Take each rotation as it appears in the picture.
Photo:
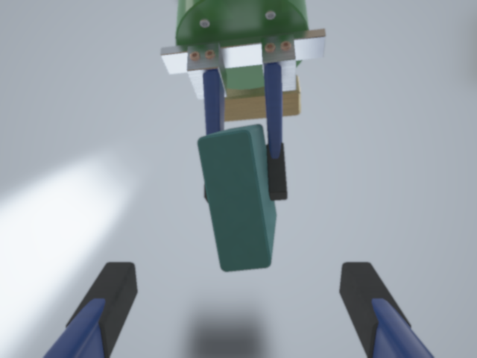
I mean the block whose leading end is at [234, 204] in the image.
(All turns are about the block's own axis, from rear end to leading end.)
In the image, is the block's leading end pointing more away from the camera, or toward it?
toward
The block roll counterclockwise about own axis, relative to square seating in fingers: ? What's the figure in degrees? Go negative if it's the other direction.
4
